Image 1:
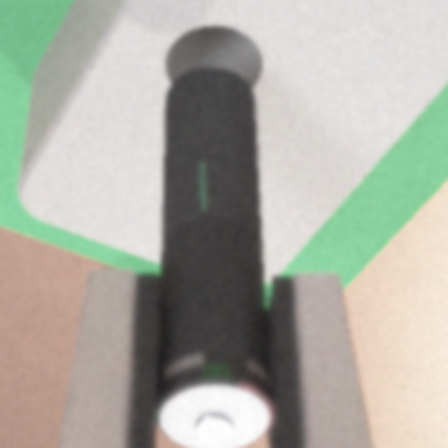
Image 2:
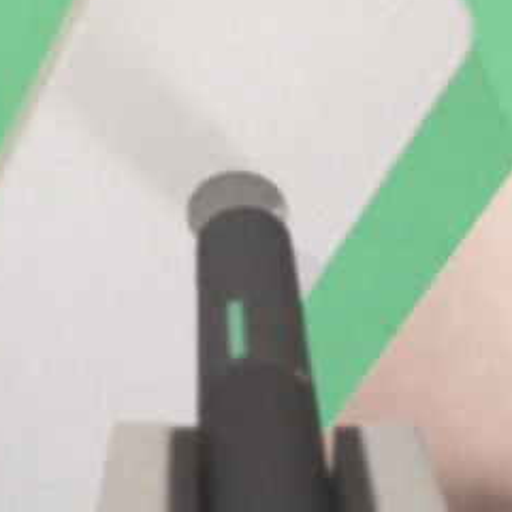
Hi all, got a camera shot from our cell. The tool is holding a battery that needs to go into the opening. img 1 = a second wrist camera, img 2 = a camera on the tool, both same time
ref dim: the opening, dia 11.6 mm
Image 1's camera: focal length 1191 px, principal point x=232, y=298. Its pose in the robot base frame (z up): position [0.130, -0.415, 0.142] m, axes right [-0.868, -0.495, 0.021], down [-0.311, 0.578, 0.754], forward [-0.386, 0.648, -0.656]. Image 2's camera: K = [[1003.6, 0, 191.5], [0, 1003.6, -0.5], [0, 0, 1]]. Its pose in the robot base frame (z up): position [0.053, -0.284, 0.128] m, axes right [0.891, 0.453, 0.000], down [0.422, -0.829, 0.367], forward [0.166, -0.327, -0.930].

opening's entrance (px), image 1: x=214, y=65
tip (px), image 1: x=210, y=101
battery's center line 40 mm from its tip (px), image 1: x=214, y=383
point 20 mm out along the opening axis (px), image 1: x=216, y=184
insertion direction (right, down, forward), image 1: [-0.02, -0.75, 0.66]
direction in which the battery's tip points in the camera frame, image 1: [-0.02, -0.75, 0.66]
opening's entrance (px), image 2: x=237, y=214
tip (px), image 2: x=244, y=245
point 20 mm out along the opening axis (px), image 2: x=245, y=333
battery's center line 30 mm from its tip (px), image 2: x=262, y=468
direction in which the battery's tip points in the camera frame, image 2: [0.00, -0.37, 0.93]
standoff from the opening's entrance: 6.2 mm
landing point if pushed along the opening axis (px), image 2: x=241, y=212
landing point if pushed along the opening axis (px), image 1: x=209, y=67
